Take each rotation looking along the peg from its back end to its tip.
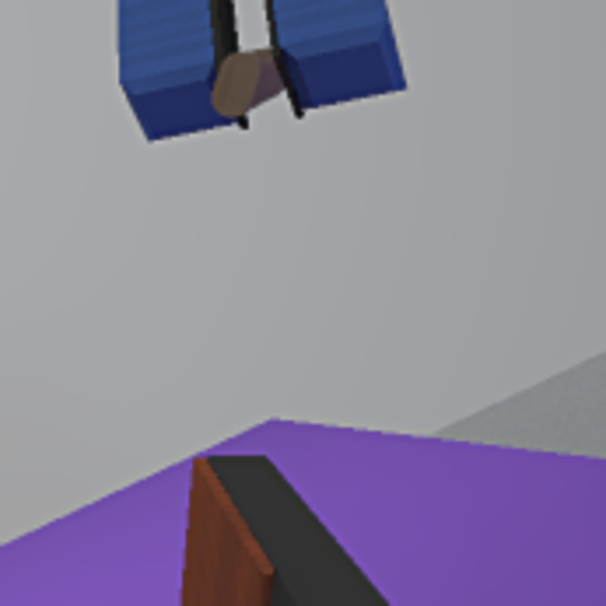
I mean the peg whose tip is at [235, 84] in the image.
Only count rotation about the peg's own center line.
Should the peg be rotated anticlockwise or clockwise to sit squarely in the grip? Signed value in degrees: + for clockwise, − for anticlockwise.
+30.0
